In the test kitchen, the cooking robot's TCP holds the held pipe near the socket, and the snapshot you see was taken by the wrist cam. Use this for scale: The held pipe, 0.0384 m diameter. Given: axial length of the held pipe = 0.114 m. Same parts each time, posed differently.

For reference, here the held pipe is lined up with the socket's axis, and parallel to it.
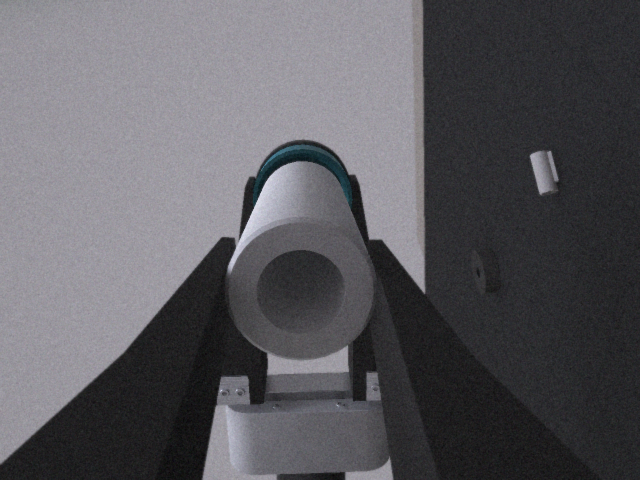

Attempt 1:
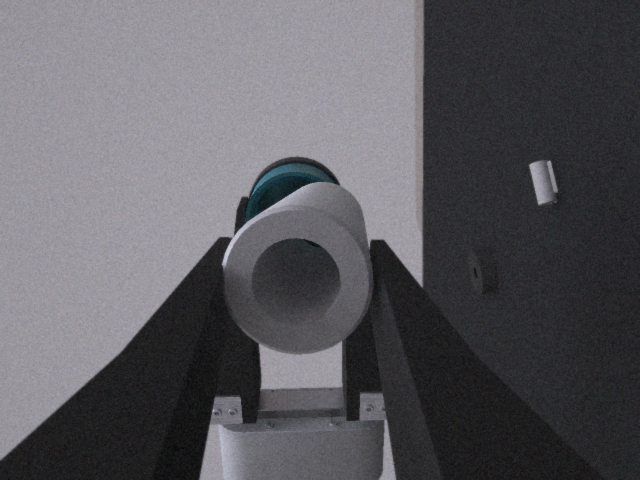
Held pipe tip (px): [322, 224]

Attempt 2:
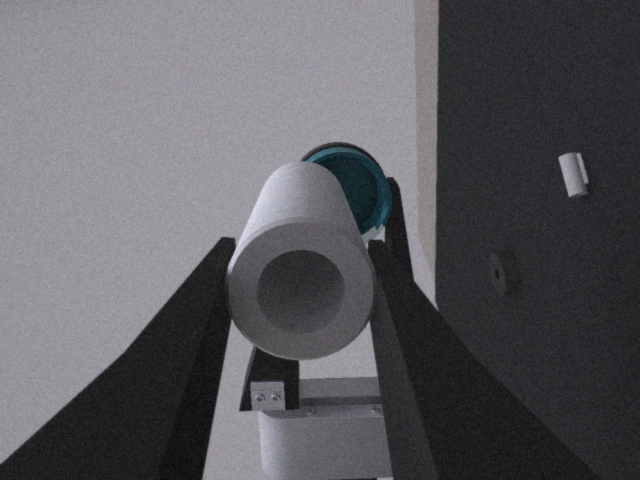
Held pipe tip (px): [302, 203]

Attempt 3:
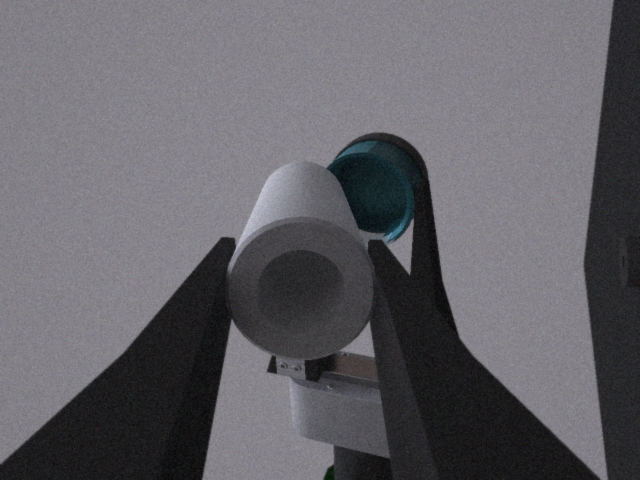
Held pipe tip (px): [302, 203]

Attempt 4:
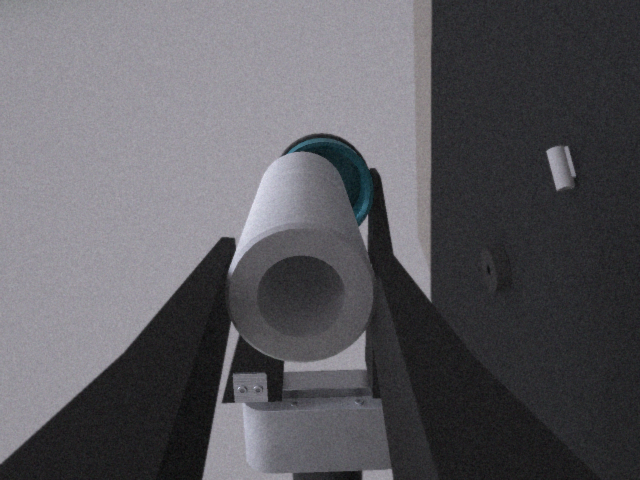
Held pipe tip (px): [302, 194]

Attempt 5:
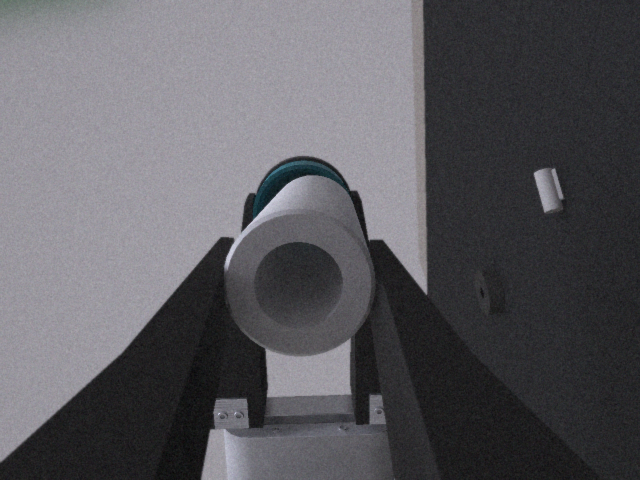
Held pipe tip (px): [313, 217]

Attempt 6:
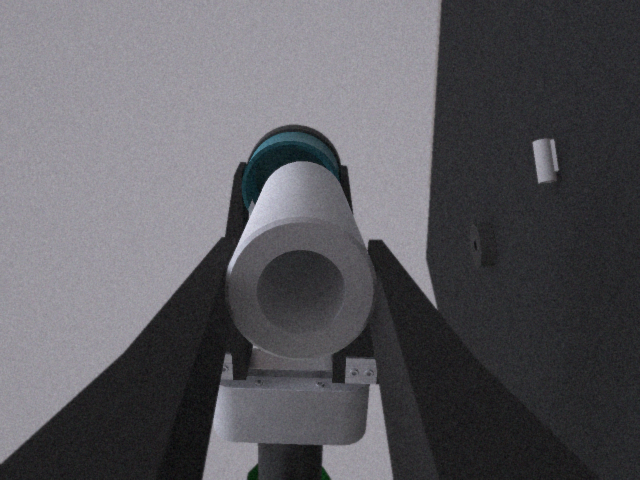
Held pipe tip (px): [302, 203]

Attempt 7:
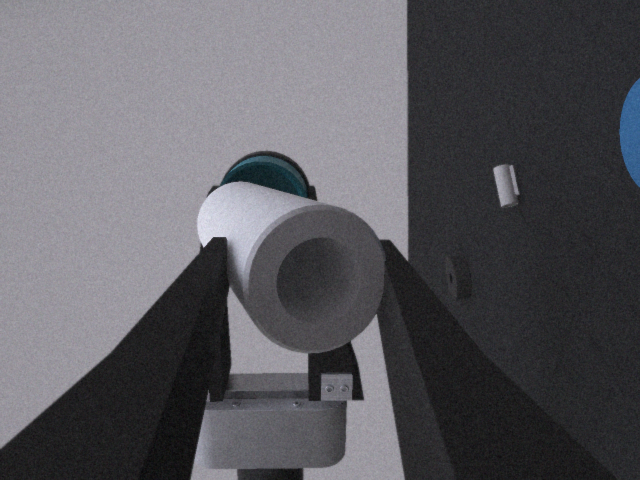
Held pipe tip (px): [240, 224]
